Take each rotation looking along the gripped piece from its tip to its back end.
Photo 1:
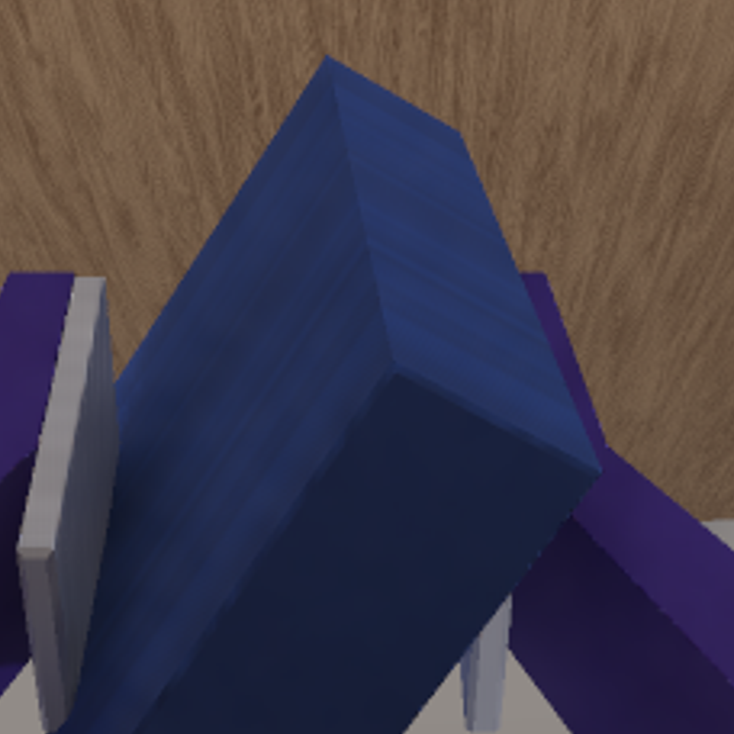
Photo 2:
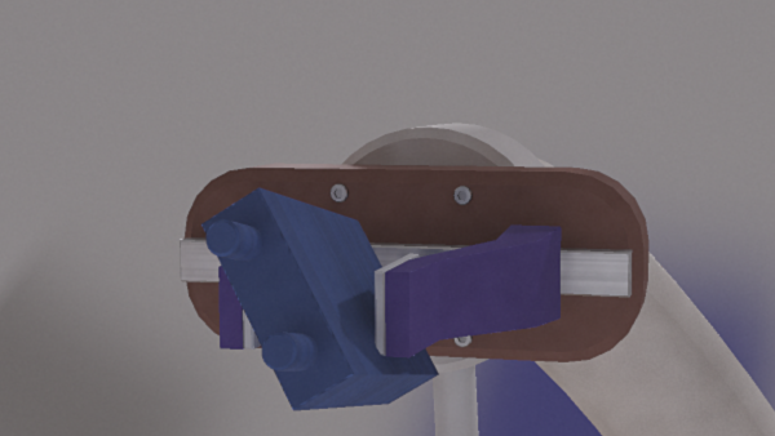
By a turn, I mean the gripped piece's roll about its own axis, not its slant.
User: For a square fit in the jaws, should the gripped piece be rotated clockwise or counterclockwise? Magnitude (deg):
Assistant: Clockwise, 32 degrees

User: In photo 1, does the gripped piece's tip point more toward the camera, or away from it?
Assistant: Away

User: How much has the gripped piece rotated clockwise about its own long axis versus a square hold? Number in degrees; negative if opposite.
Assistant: -32
